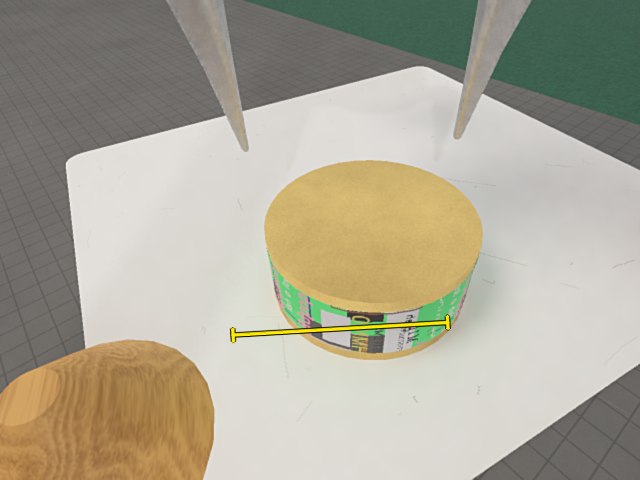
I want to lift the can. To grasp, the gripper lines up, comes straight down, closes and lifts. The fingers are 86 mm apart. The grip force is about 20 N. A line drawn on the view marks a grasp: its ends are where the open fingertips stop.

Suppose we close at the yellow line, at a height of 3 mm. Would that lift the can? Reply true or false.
false
